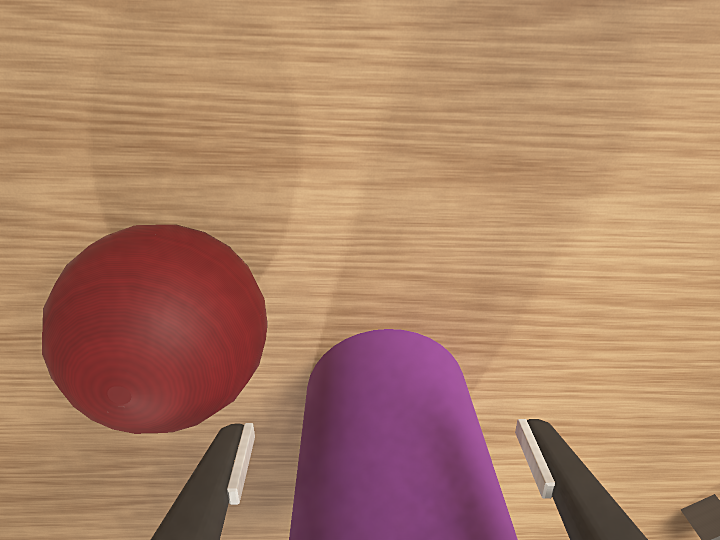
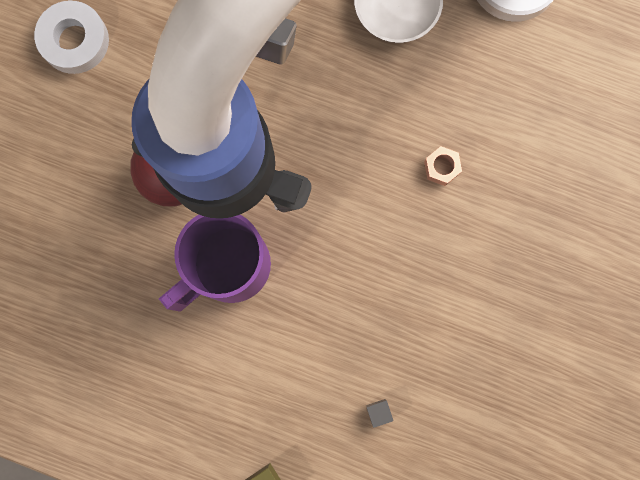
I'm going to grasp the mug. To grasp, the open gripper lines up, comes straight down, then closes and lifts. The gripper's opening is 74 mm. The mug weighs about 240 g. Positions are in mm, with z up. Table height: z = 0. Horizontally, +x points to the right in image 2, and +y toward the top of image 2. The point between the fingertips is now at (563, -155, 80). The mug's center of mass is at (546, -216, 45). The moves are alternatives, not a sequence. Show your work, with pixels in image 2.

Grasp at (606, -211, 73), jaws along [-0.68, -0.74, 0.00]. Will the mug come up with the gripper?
Open fingertips: (257, 286) and (313, 225)
Their height above the table: 73 mm
Way in: a finger hits the mug at (251, 282).
Answer: No

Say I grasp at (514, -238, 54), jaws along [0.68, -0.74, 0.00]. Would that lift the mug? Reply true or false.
Open fingertips: (159, 257) and (212, 317)
Their height above the table: 54 mm
Way in: clear.
The fingers overlap it by 38 mm from their tips.
Width at the pads: 6 mm
Once gripped, the pads press on it head-on.
Weight: about 240 g
Center of mass: (221, 264), 38 mm horizontally from the middle of where it's gripped
The pads can hold that.
Answer: true

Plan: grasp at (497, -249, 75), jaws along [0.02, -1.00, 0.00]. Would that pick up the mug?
Open fingertips: (162, 256) and (161, 340)
Their height above the table: 75 mm
Way in: clear.
The fingers overlap it by 14 mm from their tips.
They only catch its edge, so the first finger pushes it aside.
Answer: No.
